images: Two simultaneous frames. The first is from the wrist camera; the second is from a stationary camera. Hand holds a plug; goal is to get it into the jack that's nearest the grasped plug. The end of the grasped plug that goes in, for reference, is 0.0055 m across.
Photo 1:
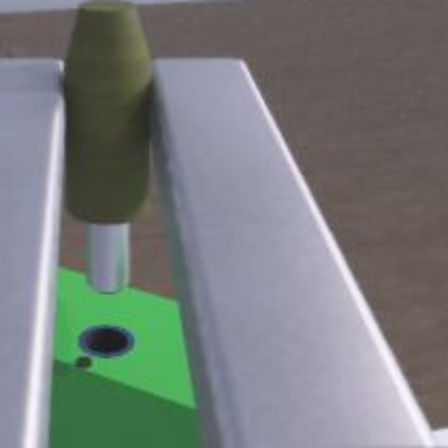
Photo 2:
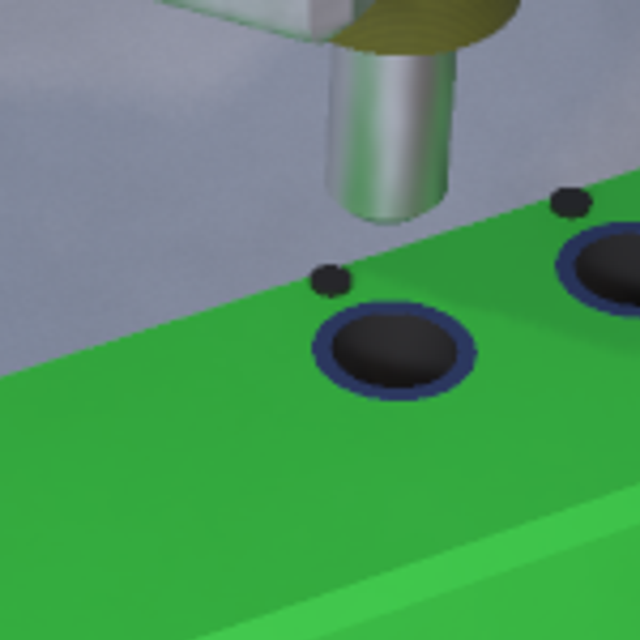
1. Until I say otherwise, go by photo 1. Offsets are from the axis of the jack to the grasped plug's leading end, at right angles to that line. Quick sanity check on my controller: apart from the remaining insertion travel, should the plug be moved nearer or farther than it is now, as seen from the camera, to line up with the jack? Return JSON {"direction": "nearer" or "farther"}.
{"direction": "farther"}
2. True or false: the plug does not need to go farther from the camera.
False
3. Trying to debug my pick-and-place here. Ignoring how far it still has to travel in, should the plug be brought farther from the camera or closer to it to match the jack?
Farther
